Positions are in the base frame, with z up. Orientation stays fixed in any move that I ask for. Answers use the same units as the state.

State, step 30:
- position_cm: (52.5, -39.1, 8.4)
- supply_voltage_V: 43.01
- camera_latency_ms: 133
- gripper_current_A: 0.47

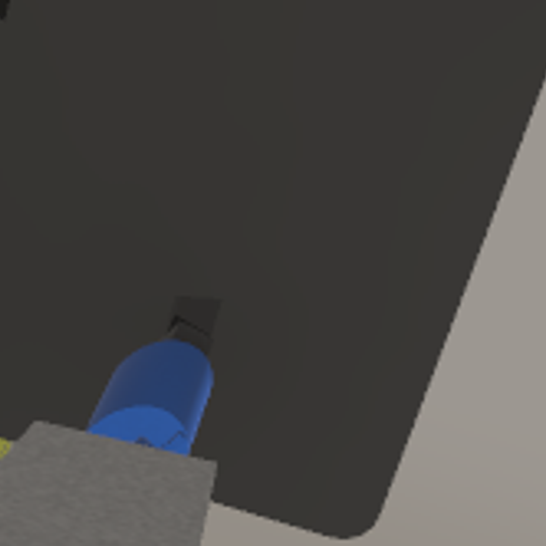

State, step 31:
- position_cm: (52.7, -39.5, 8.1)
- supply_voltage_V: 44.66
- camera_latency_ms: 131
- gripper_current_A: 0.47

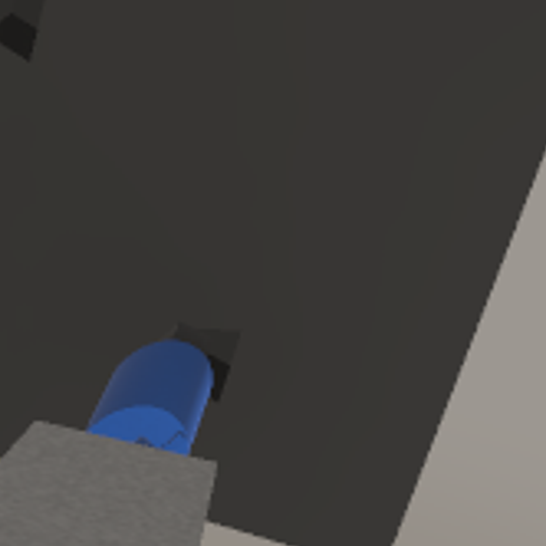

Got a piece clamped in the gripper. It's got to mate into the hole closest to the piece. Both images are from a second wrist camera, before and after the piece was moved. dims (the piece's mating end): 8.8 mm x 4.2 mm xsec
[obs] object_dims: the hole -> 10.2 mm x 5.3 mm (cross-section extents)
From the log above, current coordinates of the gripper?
(52.7, -39.5, 8.1)
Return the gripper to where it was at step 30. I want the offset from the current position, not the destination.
(-0.2, 0.4, 0.3)
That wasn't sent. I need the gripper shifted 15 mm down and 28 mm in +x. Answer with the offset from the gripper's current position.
(2.8, 0.0, -1.5)
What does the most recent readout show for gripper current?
0.47 A
